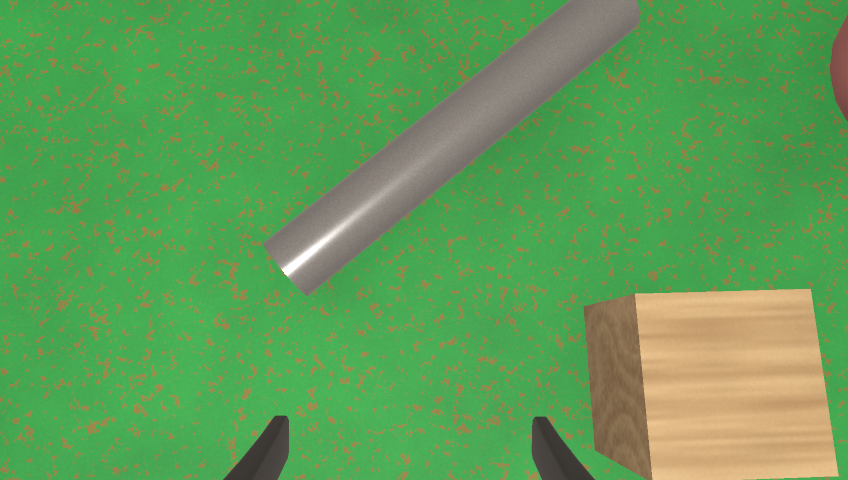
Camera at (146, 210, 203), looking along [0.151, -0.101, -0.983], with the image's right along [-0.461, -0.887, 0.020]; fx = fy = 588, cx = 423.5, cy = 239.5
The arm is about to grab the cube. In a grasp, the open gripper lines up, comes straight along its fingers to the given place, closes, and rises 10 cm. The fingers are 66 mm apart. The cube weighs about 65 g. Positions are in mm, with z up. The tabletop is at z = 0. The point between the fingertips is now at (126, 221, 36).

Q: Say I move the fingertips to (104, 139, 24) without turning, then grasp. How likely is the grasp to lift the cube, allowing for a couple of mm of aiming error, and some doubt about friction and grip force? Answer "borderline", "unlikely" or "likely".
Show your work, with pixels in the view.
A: Open fingertips: (578, 363) and (796, 364)
Their height above the table: 24 mm
Way in: clear.
The fingers overlap it by 26 mm from their tips.
Width at the pads: 47 mm
Once gripped, the pads press on it head-on.
Weight: about 65 g
Center of mass: (691, 378)
The pads can hold that.
Answer: likely
